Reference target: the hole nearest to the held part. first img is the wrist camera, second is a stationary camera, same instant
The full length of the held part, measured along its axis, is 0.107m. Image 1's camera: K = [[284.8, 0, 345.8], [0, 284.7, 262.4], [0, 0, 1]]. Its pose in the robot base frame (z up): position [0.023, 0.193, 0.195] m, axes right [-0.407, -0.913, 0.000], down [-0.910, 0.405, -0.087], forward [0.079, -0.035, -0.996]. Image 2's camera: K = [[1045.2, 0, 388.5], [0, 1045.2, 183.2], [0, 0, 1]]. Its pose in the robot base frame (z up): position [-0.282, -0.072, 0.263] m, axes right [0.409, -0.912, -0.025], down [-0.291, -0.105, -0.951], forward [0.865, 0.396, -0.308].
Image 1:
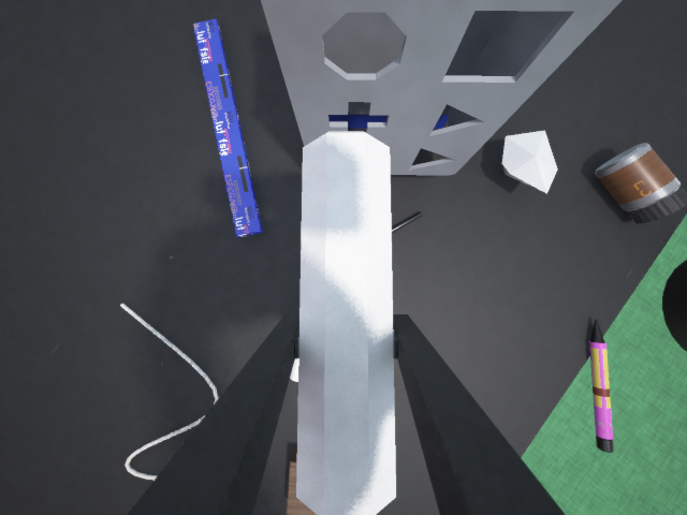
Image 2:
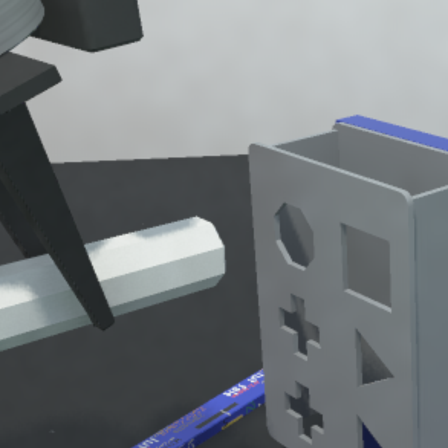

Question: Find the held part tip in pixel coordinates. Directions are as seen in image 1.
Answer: [346, 153]
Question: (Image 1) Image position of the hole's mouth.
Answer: [363, 50]
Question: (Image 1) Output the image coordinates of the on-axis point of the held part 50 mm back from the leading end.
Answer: [346, 297]
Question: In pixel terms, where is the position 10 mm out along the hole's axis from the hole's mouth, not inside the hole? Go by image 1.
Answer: [363, 76]
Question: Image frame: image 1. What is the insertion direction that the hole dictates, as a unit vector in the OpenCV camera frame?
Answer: [0.01, -1.00, 0.09]
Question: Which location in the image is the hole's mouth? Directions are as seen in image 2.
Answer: [293, 236]
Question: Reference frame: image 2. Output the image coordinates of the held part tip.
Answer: [208, 250]
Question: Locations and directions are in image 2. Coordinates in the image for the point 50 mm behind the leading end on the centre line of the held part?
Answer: [100, 280]
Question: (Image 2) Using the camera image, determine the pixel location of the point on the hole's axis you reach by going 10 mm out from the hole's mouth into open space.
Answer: [275, 242]
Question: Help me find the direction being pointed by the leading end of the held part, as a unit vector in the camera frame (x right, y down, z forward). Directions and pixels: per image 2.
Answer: [0.75, -0.20, 0.64]
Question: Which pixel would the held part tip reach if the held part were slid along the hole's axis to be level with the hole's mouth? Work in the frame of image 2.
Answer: [285, 227]
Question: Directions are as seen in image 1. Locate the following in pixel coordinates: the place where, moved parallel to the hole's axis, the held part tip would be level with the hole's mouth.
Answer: [347, 43]
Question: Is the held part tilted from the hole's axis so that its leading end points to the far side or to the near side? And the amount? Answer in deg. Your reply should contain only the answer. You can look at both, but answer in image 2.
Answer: Far side, 1.1 degrees
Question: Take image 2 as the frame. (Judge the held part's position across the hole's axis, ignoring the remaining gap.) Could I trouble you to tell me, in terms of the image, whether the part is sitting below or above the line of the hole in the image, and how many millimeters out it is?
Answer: Above, 5.2 mm
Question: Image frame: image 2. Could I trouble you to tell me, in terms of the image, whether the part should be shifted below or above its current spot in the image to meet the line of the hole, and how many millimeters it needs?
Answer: Below, 5.2 mm
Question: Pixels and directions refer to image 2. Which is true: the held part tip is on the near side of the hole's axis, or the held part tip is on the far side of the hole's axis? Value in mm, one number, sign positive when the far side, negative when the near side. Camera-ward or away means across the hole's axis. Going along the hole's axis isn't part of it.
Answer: 4.2
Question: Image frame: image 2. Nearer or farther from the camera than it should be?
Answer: farther
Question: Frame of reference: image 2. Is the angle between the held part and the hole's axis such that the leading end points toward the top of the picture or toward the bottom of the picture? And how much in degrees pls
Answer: Down, 1.2 degrees
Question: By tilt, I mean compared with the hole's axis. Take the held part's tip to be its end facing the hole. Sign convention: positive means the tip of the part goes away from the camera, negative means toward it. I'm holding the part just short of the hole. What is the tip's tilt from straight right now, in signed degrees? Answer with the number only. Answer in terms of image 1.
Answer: 1.6
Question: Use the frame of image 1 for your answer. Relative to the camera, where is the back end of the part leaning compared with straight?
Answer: Toward the camera
